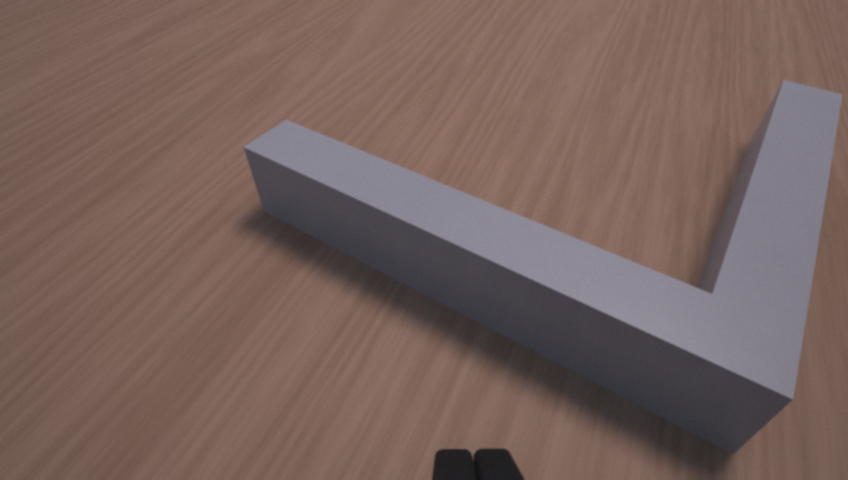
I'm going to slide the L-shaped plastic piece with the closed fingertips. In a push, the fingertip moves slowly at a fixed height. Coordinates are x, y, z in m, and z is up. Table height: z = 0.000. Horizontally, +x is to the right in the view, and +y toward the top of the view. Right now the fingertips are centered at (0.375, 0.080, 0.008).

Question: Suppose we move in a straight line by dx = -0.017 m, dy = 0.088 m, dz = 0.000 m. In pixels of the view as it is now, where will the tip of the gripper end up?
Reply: (403, 201)

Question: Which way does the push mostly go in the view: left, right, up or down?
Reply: up

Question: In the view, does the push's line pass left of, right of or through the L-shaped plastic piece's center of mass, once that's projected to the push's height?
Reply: Left of it

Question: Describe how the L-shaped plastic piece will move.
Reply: It slides, and turns clockwise by about 20° (seen from above).
